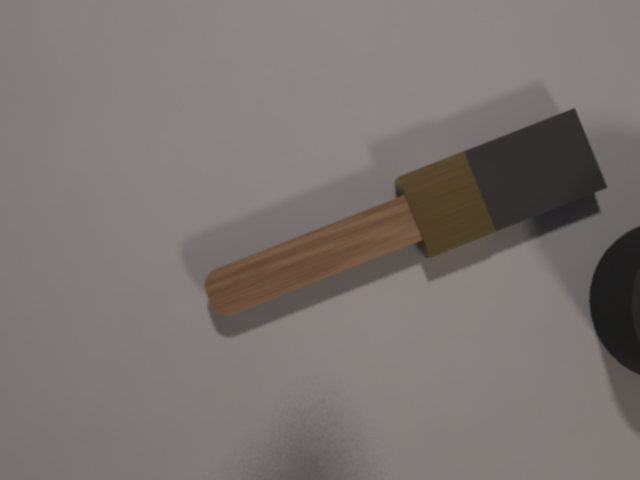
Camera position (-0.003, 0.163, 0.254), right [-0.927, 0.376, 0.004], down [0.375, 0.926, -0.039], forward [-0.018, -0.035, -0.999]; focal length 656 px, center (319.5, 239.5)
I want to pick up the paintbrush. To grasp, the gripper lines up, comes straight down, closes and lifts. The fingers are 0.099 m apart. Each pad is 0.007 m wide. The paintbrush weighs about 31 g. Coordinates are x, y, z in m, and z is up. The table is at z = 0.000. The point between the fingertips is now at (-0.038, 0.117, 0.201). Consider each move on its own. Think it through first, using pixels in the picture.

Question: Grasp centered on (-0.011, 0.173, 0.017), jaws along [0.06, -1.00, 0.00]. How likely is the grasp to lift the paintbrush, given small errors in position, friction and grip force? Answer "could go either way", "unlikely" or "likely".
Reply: Open fingertips: (288, 161) and (407, 408)
Their height above the table: 0.017 m
Way in: clear.
Between the pads: nothing. They close 0.005 m short of it.
Answer: unlikely

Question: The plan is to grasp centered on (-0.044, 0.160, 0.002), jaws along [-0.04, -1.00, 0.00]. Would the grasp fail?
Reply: Open fingertips: (368, 99) and (456, 340)
Their height above the table: 0.002 m
Way in: clear.
The fingers overlap it by 0.011 m from their tips.
Width at the pads: 0.031 m
Once gripped, the pads press on it head-on.
Weight: about 31 g
Center of mass: (418, 215), 0.002 m horizontally from the middle of where it's gripped
The pads can hold that.
Answer: No.

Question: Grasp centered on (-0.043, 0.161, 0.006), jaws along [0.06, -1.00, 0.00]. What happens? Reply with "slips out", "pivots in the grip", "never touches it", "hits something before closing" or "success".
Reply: Open fingertips: (355, 105) and (467, 340)
Their height above the table: 0.006 m
Way in: clear.
The fingers overlap it by 0.007 m from their tips.
Width at the pads: 0.031 m
Once gripped, the pads press on it head-on.
Weight: about 31 g
Center of mass: (418, 215), 0.003 m horizontally from the middle of where it's gripped
The pads can hold that.
Answer: success

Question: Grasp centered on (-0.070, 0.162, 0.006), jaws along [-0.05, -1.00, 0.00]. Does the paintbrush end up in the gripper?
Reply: Open fingertips: (435, 74) and (523, 320)
Their height above the table: 0.006 m
Way in: clear.
The fingers overlap it by 0.007 m from their tips.
Width at the pads: 0.031 m
Once gripped, the pads press on it head-on.
Weight: about 31 g
Center of mass: (418, 215), 0.024 m horizontally from the middle of where it's gripped
The pads can hold that.
Answer: Yes

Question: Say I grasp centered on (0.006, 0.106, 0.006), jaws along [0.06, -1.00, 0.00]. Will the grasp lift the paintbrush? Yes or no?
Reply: Open fingertips: (182, 21) and (294, 254)
Their height above the table: 0.006 m
Way in: a finger hits the paintbrush at (286, 258).
Answer: No

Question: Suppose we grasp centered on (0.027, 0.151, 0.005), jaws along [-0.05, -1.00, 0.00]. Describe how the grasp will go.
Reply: Open fingertips: (188, 144) and (273, 391)
Their height above the table: 0.005 m
Way in: clear.
The fingers overlap it by 0.007 m from their tips.
Width at the pads: 0.017 m
Once gripped, the pads press on it head-on.
Weight: about 31 g
Center of mass: (418, 215), 0.074 m horizontally from the middle of where it's gripped
The pads can hold that.
Answer: It's held firmly, and lifts cleanly.
